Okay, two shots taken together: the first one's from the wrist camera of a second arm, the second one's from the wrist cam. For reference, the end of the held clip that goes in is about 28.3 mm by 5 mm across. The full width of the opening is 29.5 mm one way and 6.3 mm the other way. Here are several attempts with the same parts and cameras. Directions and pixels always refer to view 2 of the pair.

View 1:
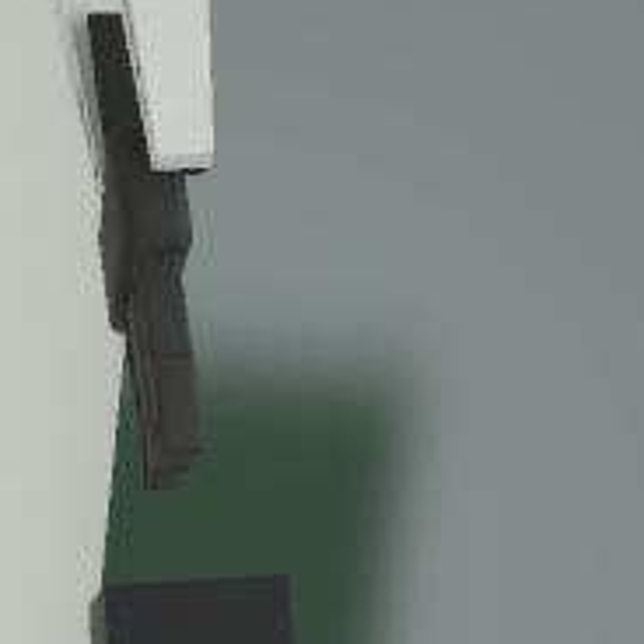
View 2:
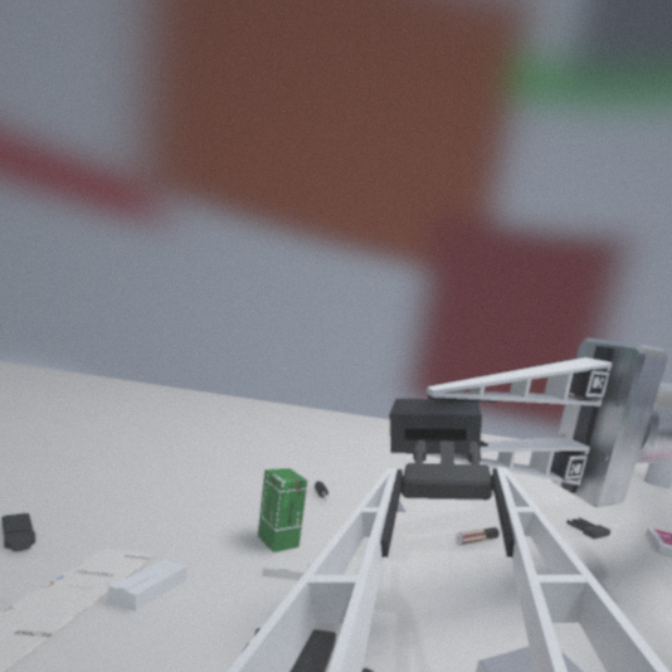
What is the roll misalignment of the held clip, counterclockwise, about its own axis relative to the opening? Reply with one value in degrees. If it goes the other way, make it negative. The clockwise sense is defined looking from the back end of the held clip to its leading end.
0
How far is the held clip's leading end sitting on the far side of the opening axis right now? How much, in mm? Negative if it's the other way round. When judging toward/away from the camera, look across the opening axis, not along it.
-0.2
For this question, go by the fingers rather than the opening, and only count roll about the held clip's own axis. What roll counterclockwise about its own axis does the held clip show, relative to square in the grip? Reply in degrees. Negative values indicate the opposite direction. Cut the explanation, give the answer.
-2
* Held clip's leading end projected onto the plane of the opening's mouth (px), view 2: (446, 434)

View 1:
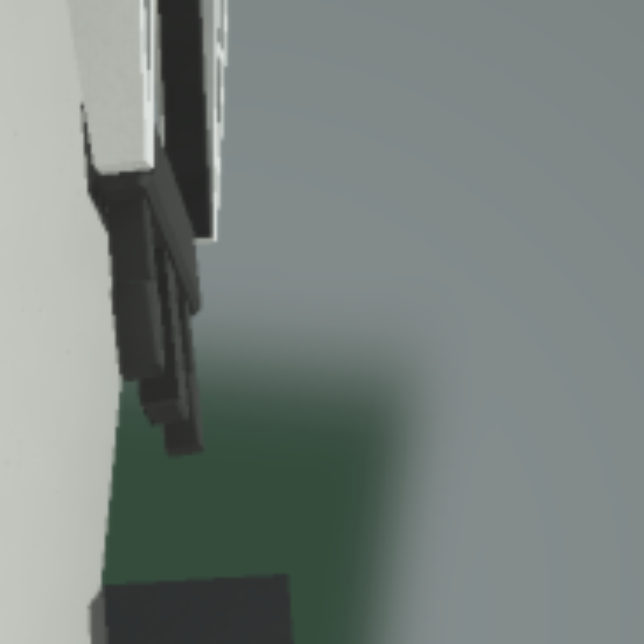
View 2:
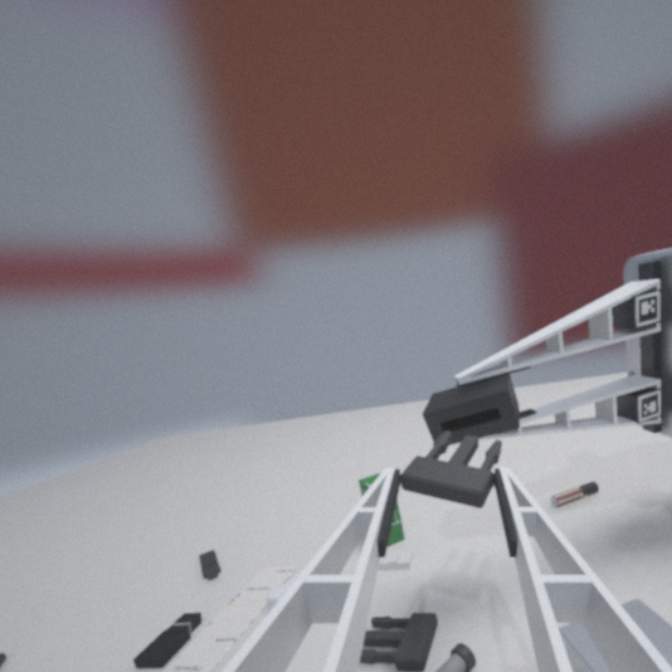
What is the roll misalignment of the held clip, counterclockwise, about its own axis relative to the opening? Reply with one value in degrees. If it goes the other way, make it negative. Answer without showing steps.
-19
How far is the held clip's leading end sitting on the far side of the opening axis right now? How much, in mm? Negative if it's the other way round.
-1.8
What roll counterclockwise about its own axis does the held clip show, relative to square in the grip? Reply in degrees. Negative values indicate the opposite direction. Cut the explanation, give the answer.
2
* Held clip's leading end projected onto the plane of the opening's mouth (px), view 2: (477, 419)

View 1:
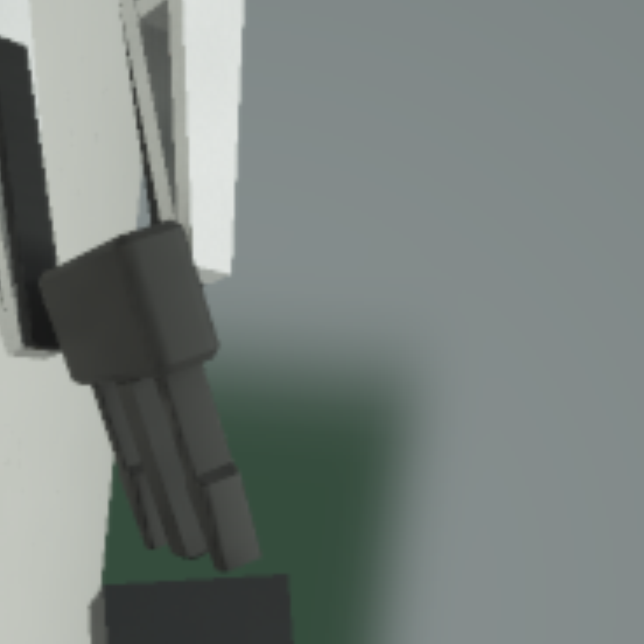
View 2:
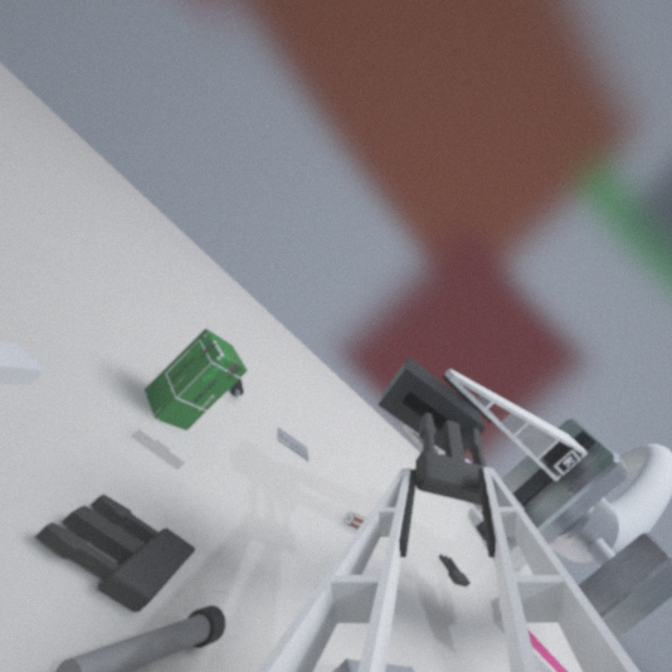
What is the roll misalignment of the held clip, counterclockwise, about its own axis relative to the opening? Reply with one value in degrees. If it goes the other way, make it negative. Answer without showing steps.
12
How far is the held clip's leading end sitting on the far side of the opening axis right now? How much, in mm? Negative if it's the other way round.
3.0
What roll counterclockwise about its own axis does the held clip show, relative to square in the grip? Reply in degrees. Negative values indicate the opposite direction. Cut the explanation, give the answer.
-28
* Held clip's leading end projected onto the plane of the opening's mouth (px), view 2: (449, 421)

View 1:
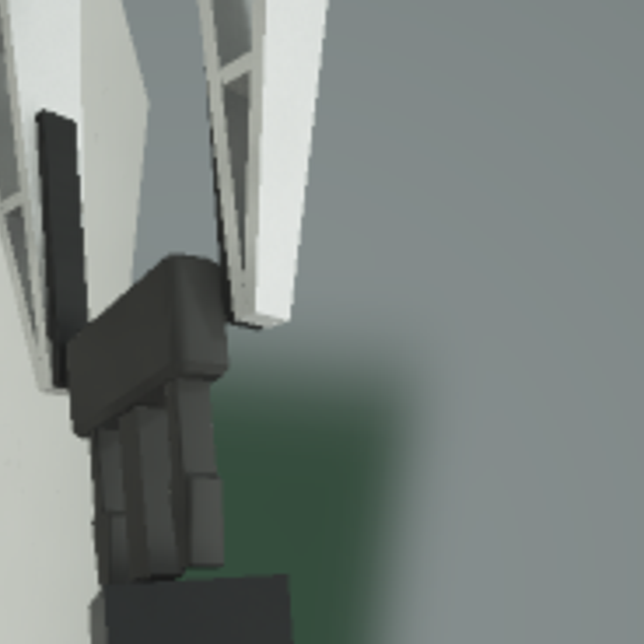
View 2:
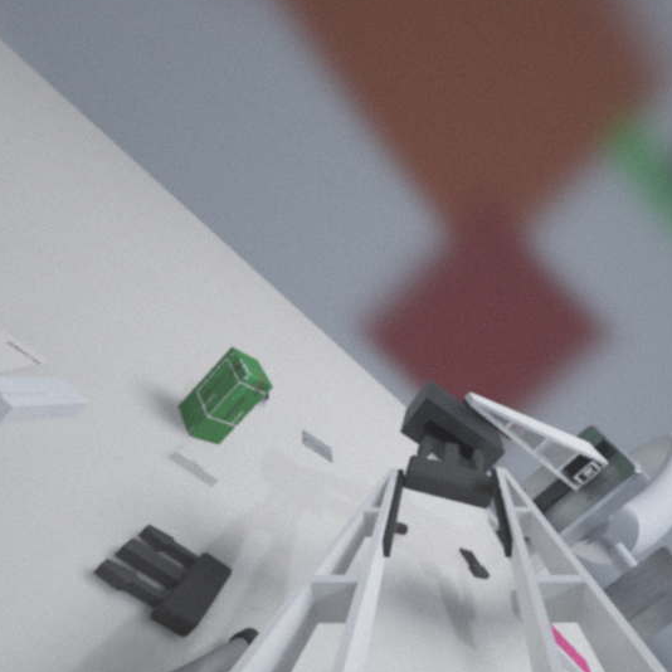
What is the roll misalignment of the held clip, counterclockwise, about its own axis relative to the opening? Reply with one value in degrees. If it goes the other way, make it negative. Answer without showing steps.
22
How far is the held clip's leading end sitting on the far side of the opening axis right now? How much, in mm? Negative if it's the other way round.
1.7
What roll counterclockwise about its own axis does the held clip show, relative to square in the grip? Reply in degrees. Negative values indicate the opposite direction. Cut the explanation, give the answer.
-15
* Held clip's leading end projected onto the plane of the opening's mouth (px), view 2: (451, 446)

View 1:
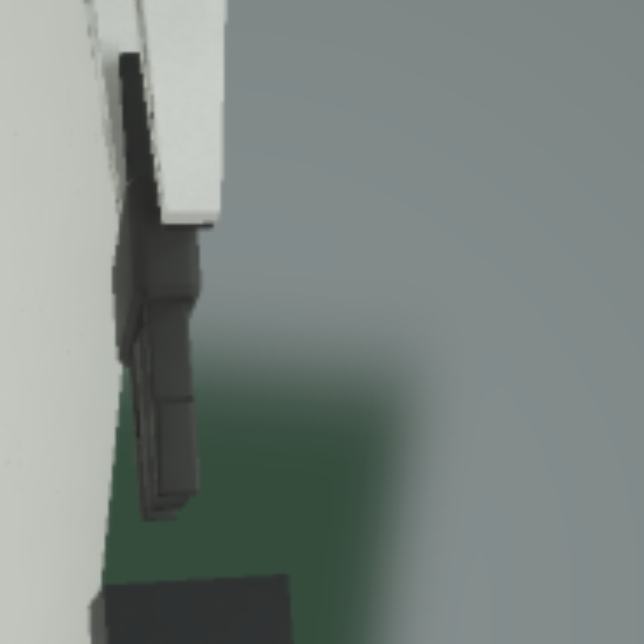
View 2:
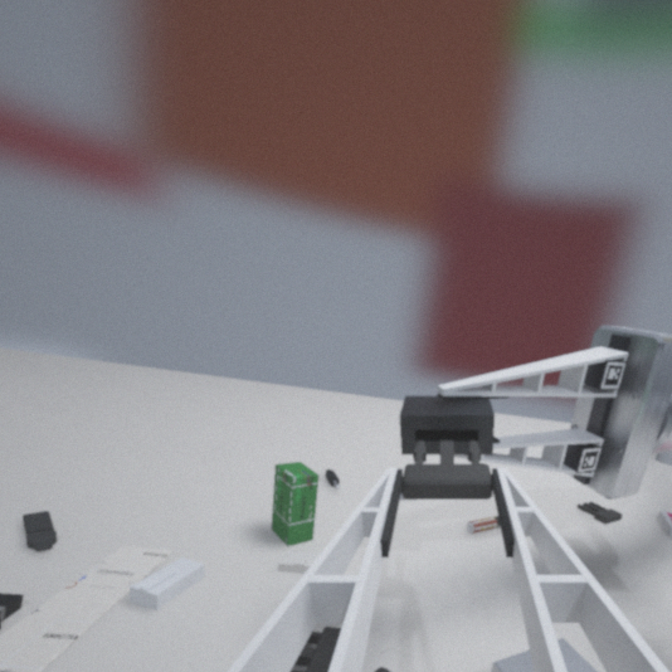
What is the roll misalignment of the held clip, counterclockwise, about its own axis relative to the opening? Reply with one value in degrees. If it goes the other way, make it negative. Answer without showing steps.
0
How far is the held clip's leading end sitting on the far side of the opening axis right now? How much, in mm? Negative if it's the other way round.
0.0
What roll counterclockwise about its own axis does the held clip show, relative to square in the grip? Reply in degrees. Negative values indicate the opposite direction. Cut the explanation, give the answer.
0
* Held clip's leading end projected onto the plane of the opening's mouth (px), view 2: (447, 435)
